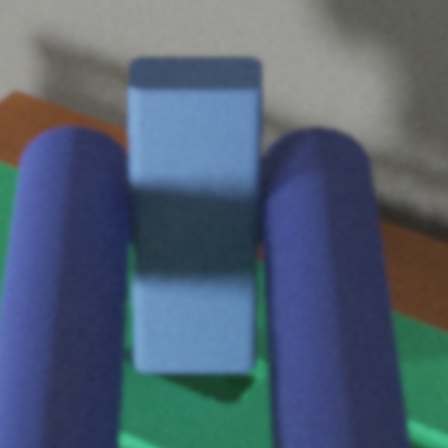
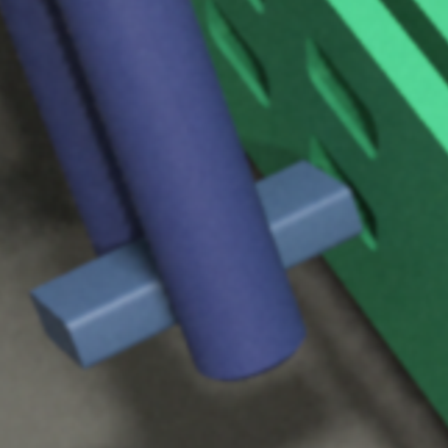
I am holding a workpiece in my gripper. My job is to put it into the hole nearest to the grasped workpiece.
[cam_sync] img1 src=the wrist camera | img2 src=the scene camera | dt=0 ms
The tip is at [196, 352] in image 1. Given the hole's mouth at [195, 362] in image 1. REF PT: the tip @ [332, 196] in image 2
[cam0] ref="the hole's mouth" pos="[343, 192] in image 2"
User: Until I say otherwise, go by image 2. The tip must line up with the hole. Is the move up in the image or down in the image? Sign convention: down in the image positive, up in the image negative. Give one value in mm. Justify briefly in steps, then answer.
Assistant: Tip at [332, 196], hole at [343, 192]
Gap along the axis ≈ 1.3 mm
Pushed straight in, it lands at [343, 191]
Its miss has a component of 0.8 px up in the image
Scale that way ≈ 9.95 px/mm
Offset = 0.8 / 9.95 = 0.1 mm
Final answer: 0.1

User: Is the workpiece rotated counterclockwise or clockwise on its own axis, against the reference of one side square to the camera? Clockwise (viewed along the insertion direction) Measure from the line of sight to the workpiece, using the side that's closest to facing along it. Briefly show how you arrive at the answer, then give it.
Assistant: Across its tip, its midline runs from [324, 172] to [340, 220]
Square to the camera, that would run from [319, 172] to [344, 221]
So it's rolled about 25° clockwise
Final answer: clockwise

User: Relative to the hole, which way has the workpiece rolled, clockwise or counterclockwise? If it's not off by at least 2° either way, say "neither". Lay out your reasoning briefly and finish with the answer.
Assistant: Across its tip, its midline runs from [324, 172] to [340, 220]
Matched to the hole, that would run from [331, 180] to [332, 212]
So it's rolled about 33° counterclockwise
Final answer: counterclockwise

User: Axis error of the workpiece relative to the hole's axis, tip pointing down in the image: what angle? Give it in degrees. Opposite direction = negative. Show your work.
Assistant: Tip at [332, 196]
30 mm back along its center line: [63, 326]
If it were straight, that would be at [63, 326]
The difference has a component of 0.0 px up in the image
At about 10.38 px/mm, that's 0.0 / 10.38 = 0.0 mm
Its tail end leans asin(0.0 / 30) = 0° that way
Final answer: 0
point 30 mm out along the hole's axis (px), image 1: [195, 93]
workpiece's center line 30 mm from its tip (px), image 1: [196, 81]
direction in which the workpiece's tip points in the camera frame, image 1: [0.00, 0.83, 0.55]
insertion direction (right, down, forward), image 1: [0.00, 0.83, 0.55]
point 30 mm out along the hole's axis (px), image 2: [76, 321]
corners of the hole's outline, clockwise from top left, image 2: [312, 134], [374, 215], [374, 250], [313, 169]
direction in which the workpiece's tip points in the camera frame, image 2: [0.83, -0.44, 0.34]
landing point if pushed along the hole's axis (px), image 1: [196, 362]
